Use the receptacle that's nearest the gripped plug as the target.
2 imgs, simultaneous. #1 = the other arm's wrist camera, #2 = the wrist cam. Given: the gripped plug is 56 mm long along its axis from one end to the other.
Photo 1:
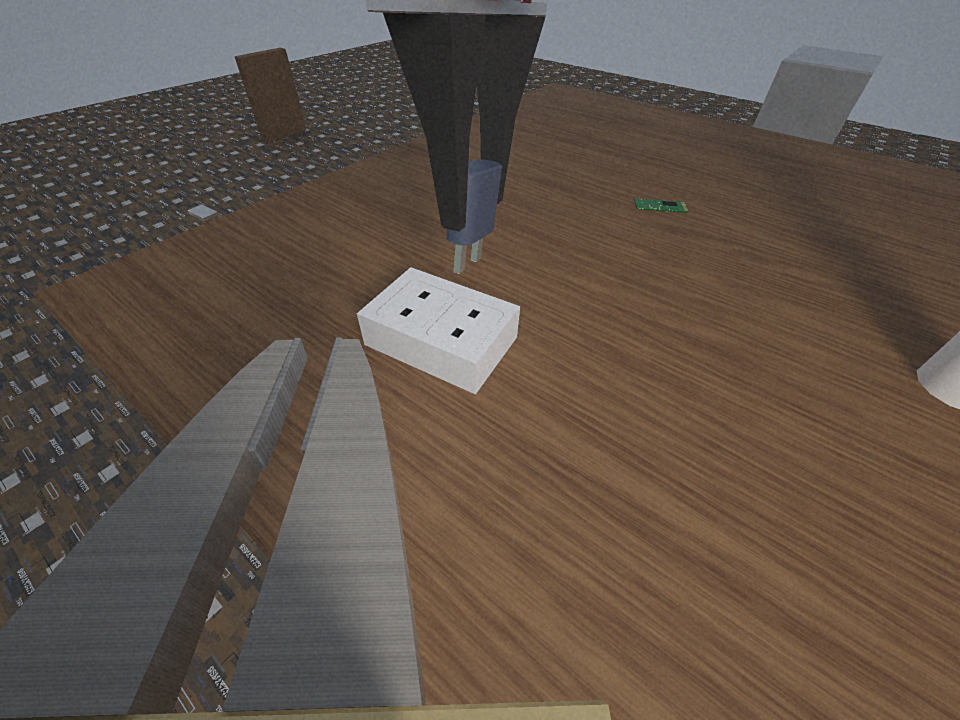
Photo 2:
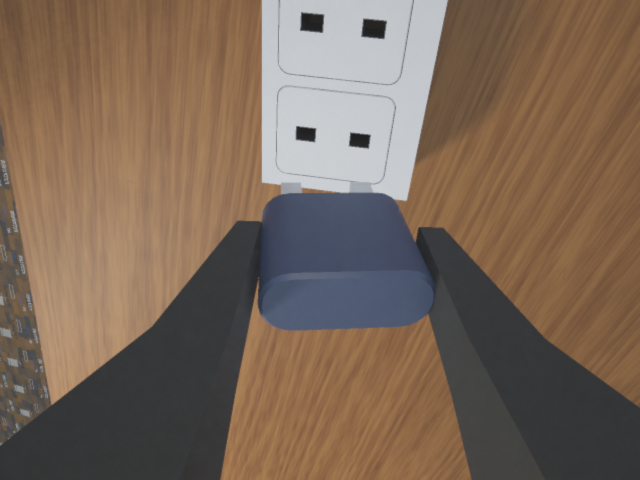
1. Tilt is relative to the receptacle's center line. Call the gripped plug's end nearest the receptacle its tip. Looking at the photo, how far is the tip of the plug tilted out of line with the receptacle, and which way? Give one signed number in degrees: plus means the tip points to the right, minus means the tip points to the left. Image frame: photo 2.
-12°

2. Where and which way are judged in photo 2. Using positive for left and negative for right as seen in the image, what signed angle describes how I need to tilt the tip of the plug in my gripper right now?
-12°

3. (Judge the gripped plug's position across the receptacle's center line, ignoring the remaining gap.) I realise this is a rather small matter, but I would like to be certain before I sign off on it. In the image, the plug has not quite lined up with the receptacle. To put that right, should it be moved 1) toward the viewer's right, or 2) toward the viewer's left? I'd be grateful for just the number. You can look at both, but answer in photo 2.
2

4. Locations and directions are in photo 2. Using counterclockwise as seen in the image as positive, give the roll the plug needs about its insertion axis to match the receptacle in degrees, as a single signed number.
-2

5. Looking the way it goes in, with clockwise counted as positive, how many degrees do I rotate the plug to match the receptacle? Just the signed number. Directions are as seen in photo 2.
+2
